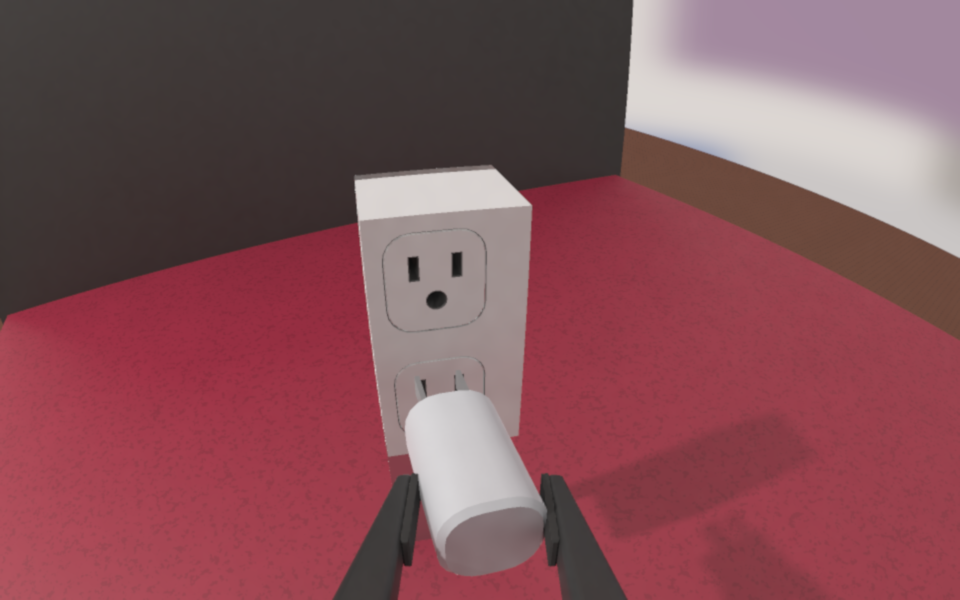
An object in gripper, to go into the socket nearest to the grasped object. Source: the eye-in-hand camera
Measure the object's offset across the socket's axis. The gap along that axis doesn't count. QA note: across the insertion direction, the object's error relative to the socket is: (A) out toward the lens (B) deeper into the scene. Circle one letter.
A

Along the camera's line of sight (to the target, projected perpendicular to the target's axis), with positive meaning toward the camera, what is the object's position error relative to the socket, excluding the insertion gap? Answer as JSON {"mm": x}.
{"mm": 11}

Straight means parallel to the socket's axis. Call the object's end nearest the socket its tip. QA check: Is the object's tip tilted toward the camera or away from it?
The tip is tilted 3° away from the camera.

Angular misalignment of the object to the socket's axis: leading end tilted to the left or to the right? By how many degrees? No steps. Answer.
left, 2 degrees

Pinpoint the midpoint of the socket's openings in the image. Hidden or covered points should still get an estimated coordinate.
[441, 398]

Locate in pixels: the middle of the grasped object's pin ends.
[438, 394]

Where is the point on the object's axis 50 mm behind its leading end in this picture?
[482, 511]

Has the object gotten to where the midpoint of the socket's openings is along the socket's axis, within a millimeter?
no

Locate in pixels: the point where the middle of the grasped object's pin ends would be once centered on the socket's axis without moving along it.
[446, 417]

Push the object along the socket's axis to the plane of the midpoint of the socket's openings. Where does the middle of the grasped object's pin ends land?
[432, 375]

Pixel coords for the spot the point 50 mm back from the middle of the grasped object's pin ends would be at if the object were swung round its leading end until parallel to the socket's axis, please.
[476, 521]

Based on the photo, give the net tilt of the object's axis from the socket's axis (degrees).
4 degrees
